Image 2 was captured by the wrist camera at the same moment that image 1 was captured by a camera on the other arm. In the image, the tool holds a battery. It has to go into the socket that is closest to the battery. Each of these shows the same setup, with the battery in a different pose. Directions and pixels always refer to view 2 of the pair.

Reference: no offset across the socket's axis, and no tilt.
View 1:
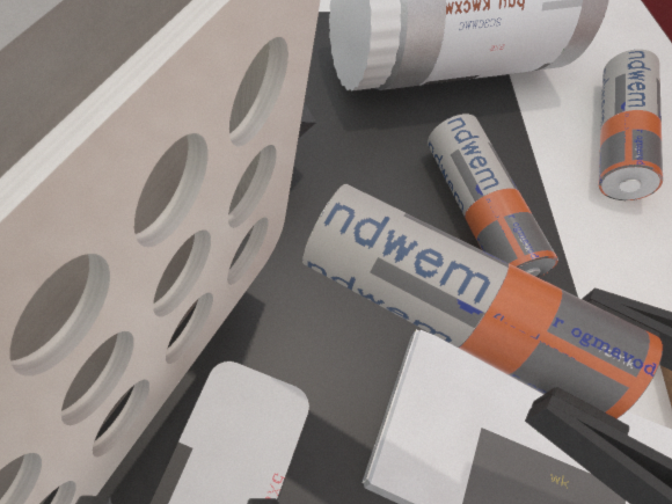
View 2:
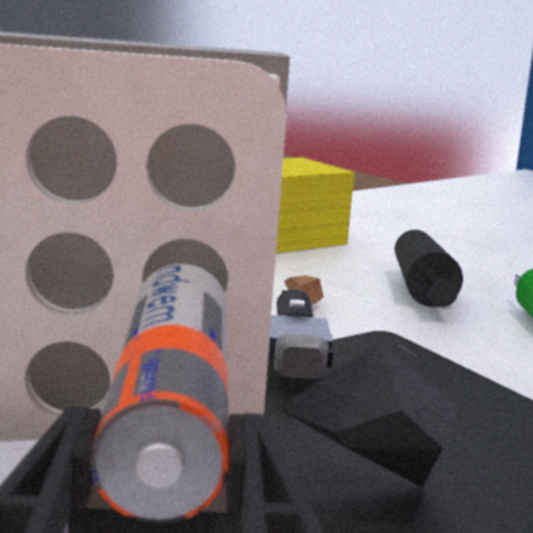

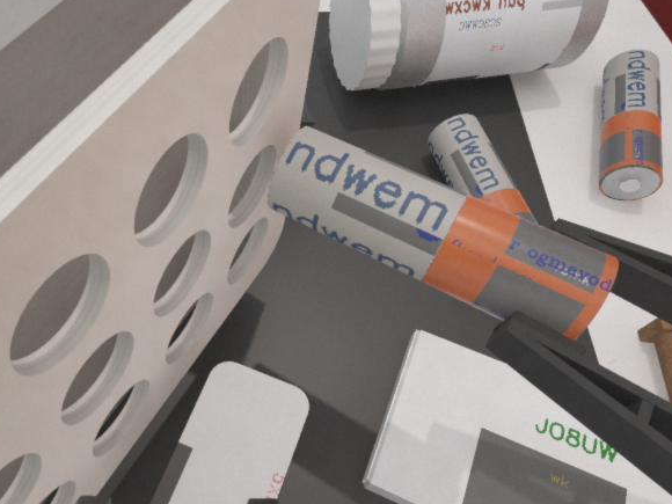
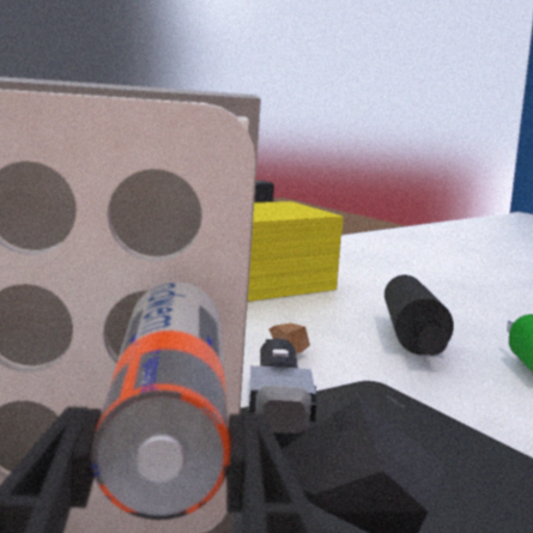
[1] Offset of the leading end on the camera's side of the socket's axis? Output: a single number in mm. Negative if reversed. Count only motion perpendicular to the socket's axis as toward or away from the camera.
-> 6

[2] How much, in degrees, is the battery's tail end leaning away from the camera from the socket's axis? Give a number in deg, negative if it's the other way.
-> -2

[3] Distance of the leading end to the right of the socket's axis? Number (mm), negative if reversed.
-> 6

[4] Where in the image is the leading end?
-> (175, 324)

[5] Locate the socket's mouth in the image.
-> (149, 334)
